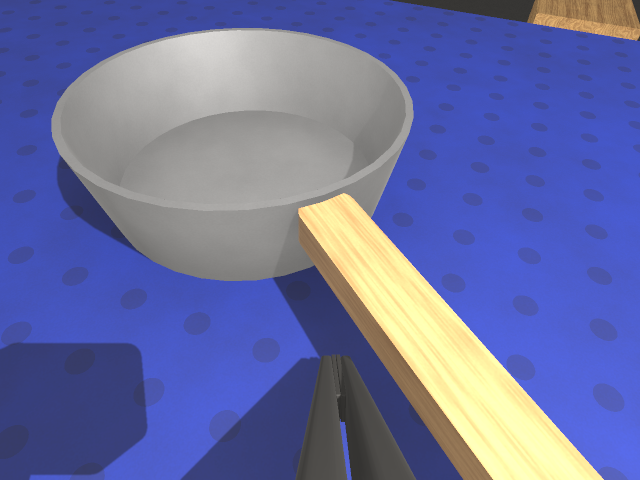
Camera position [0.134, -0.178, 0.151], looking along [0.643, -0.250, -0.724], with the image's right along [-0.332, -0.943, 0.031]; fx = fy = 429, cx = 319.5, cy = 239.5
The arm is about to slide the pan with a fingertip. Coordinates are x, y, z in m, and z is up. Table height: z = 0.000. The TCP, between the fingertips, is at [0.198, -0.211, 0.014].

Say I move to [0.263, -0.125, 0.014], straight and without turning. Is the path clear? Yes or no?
Yes
